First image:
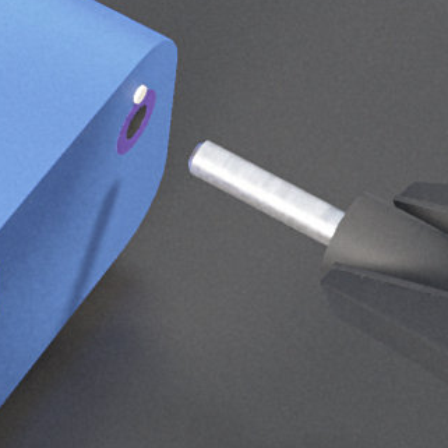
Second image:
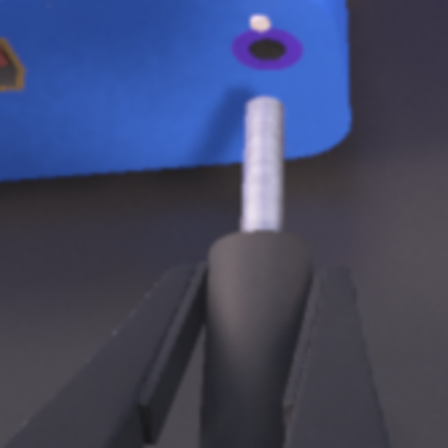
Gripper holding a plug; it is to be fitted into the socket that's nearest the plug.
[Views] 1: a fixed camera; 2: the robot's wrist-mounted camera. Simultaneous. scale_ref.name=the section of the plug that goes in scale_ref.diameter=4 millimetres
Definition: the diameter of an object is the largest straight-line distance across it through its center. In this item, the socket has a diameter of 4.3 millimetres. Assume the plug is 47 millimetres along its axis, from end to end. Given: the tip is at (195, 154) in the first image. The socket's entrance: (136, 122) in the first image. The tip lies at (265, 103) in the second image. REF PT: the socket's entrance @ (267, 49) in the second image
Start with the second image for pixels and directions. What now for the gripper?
It's lined up and straight, so slide it straight in.
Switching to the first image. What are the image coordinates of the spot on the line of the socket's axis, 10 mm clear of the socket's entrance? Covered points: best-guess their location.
(215, 164)
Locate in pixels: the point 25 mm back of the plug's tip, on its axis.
(403, 264)
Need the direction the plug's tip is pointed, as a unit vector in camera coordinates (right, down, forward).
[-0.83, -0.45, 0.32]
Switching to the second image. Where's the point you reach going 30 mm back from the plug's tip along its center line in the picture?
(259, 371)
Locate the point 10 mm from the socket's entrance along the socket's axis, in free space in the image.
(265, 121)
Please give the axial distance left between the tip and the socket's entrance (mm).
7.5 mm
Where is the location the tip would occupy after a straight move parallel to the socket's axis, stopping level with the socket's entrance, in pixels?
(267, 50)
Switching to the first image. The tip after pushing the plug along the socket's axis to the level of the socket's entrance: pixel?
(135, 123)
